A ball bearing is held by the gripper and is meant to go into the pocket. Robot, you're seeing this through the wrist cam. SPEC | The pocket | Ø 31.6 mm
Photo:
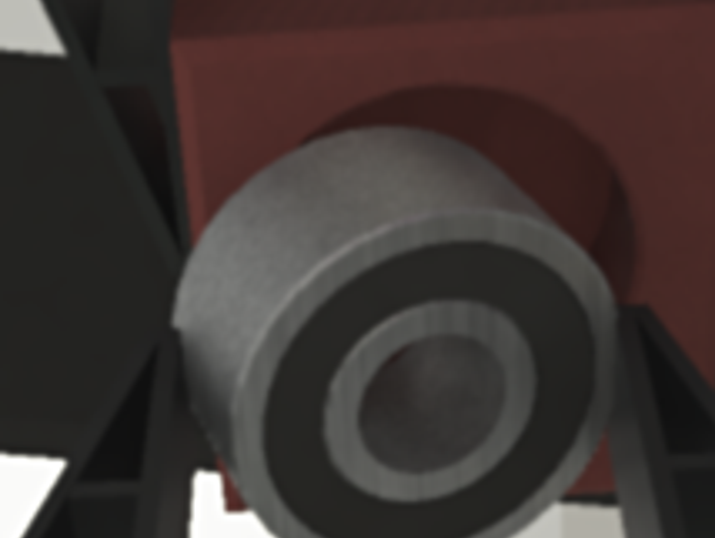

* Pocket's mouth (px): (444, 270)
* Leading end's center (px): (360, 311)
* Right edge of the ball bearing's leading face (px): (538, 261)
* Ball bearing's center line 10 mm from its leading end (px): (405, 369)
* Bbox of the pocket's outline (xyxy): [252, 90, 636, 431]
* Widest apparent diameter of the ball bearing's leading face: 389 px
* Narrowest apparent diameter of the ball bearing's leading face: 321 px
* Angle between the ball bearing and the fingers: 20°
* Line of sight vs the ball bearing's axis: 34°
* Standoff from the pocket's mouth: 5.0 mm
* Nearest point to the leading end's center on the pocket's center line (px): (448, 300)
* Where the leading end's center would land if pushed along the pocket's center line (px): (358, 280)
